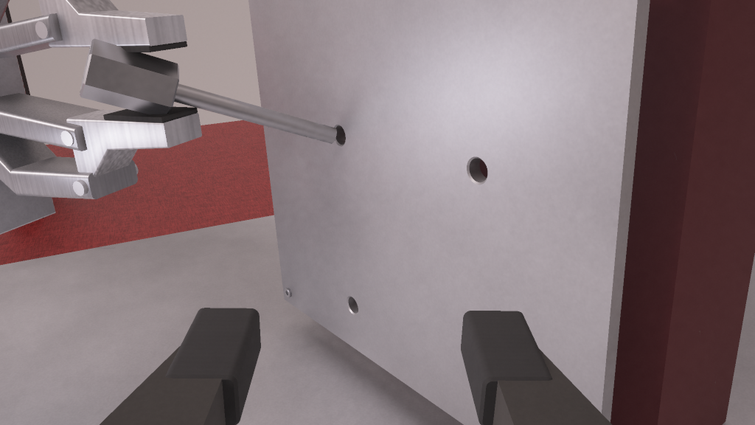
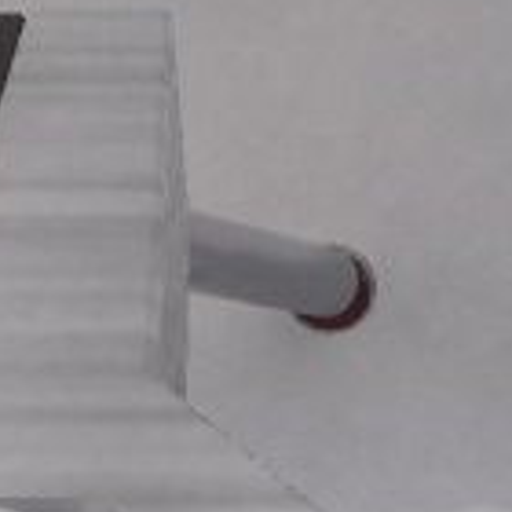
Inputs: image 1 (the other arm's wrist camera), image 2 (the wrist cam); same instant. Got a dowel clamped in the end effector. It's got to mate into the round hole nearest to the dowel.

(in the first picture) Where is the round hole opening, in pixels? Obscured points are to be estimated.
(339, 135)
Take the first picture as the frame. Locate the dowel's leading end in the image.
(333, 135)
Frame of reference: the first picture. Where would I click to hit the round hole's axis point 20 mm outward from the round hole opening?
(284, 147)
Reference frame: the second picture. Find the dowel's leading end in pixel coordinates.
(325, 281)
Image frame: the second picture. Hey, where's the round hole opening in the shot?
(330, 288)
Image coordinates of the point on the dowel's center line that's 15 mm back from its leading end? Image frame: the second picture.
(229, 260)
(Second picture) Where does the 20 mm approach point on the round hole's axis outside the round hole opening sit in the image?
(320, 188)
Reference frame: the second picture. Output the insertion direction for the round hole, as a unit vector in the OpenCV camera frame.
[0.00, 0.50, 0.86]
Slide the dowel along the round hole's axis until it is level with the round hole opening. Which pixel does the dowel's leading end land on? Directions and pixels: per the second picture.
(326, 291)
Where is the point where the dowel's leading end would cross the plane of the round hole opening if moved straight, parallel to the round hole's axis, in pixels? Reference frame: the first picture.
(338, 134)
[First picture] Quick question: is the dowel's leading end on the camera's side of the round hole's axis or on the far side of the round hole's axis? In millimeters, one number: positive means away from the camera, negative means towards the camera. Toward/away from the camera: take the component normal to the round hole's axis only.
0
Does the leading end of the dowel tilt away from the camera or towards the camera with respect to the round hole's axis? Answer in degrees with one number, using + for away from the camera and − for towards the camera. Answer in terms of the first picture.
-6
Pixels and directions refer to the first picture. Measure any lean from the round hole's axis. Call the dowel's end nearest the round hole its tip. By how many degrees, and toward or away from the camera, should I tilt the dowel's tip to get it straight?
6 degrees, away from the camera.
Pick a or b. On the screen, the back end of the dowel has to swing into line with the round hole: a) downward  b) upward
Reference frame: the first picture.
a
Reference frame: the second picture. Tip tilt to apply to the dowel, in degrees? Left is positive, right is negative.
+24°
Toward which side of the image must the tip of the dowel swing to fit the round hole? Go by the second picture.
Left
